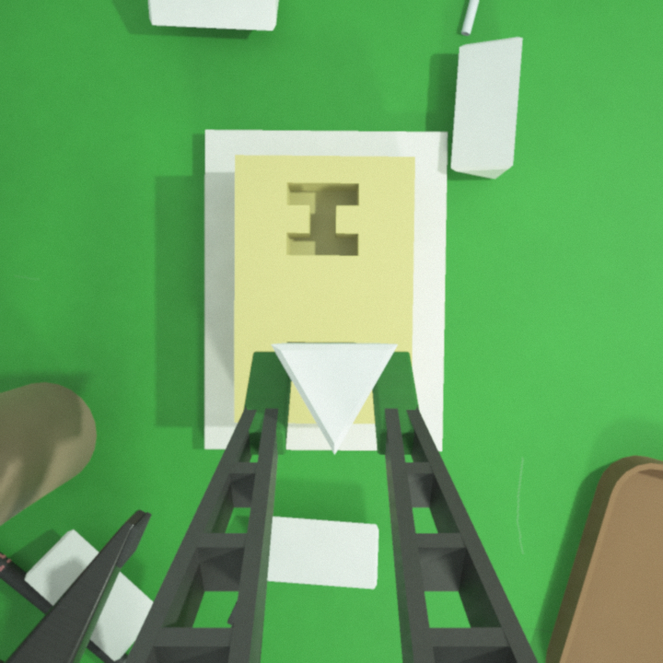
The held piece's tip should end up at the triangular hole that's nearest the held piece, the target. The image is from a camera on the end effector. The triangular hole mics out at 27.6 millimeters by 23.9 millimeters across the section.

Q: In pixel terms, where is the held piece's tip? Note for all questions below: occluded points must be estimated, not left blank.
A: (329, 369)
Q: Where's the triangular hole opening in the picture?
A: (321, 362)
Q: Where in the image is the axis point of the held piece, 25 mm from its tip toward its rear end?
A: (331, 374)
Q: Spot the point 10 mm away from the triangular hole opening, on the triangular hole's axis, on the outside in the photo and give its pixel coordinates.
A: (321, 364)
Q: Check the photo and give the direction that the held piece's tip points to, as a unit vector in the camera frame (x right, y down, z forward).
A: [-0.02, 0.01, 1.00]
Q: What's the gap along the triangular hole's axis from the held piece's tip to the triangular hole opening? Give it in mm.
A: Can't tell exactly when looking along the axis: roughly 59 to 86 mm. A look from the side would settle it.
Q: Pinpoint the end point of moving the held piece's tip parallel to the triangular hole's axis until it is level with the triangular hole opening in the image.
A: (330, 351)
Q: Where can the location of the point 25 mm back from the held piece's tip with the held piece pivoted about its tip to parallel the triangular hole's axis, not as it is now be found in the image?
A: (329, 379)
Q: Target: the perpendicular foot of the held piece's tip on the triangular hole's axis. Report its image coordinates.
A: (317, 384)
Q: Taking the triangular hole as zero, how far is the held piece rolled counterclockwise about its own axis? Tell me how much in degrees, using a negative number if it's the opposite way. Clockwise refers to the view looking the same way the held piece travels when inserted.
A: 0.5
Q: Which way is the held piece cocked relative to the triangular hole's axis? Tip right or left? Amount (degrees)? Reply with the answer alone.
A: 1.2 deg left
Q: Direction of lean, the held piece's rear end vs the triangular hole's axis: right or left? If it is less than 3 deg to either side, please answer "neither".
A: neither
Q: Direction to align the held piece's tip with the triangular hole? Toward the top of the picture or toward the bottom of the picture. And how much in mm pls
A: 4.2 mm down
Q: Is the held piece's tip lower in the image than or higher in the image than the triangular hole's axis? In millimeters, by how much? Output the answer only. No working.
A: 4.2 mm higher
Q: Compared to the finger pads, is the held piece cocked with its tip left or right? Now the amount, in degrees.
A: 1.3 deg left
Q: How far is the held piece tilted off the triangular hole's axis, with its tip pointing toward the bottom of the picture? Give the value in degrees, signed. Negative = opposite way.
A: 3.2
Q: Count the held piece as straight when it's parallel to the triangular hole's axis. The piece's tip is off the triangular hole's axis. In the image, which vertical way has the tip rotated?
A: Down
